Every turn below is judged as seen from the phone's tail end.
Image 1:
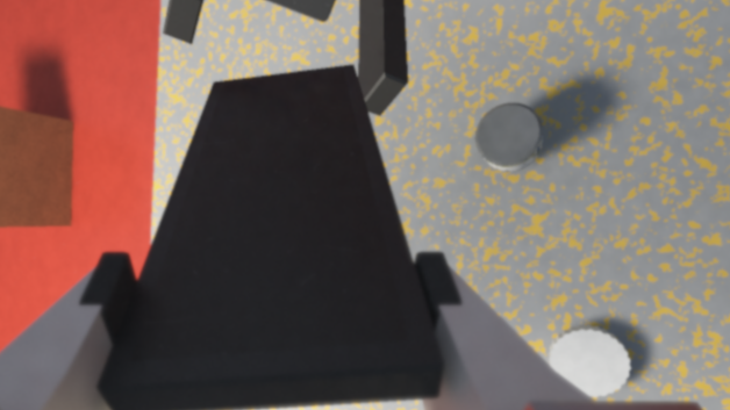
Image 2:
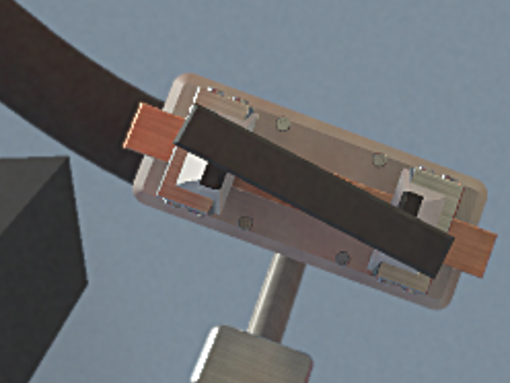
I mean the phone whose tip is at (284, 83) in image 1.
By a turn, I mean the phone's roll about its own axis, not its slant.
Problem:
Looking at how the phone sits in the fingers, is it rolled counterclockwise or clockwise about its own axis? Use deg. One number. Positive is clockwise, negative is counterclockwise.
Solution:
-7
